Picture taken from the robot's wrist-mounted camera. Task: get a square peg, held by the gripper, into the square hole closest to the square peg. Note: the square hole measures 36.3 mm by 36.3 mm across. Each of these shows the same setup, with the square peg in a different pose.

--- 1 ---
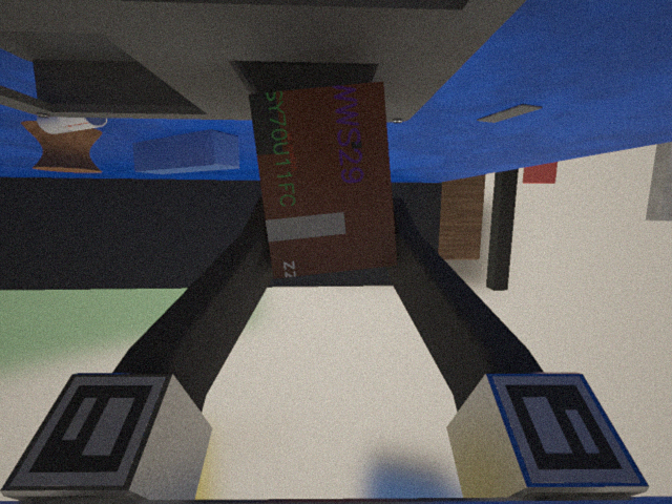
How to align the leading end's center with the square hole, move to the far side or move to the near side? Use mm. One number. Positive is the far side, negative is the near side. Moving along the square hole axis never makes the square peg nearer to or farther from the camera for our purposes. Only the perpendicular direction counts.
1.1

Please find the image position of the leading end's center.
(317, 108)

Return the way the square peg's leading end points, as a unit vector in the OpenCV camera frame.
[-0.10, -0.98, -0.15]

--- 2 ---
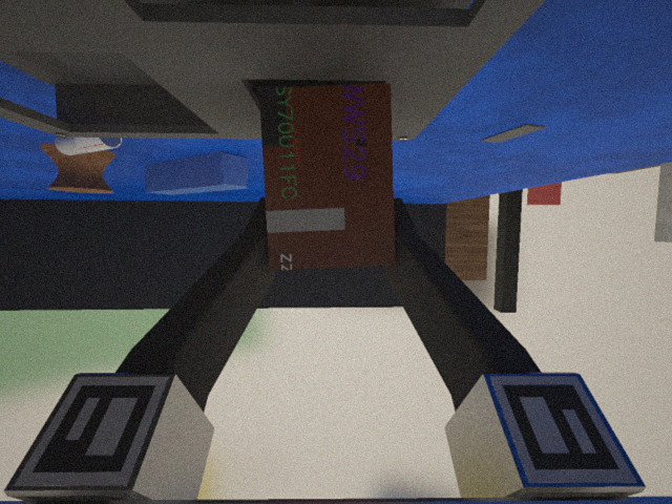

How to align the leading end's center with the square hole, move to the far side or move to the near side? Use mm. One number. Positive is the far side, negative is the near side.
0.7

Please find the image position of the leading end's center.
(325, 109)

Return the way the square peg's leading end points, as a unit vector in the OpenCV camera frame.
[-0.04, -1.00, -0.08]

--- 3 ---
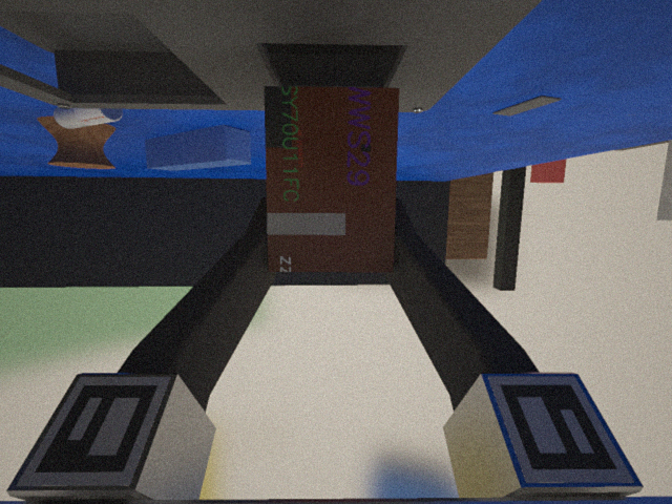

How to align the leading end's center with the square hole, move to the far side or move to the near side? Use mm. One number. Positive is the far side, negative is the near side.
0.0

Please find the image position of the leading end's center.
(331, 107)

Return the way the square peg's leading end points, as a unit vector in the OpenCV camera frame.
[0.01, -0.99, -0.15]

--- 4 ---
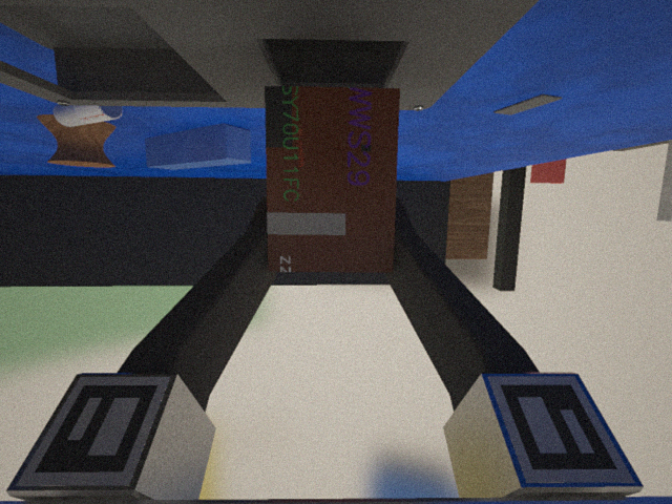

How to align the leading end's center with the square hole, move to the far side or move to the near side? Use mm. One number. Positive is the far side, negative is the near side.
-0.3

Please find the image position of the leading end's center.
(332, 107)

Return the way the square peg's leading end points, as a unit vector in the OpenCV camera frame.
[0.01, -0.99, -0.15]

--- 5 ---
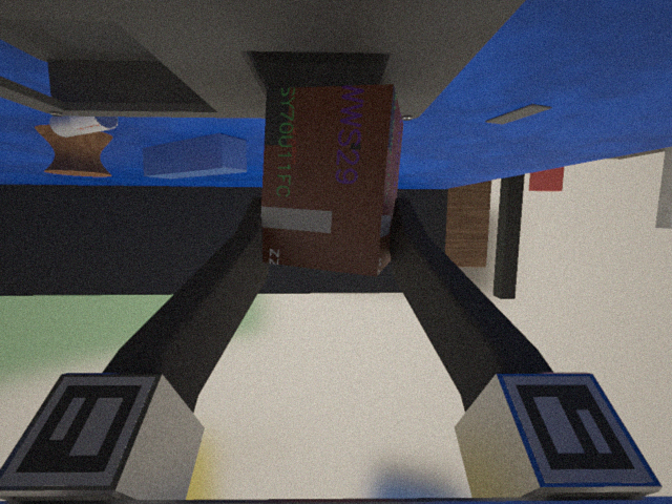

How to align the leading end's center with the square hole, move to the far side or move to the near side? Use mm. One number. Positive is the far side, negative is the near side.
-0.2

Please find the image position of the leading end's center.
(343, 108)

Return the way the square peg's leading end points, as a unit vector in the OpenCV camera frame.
[0.07, -0.99, -0.12]
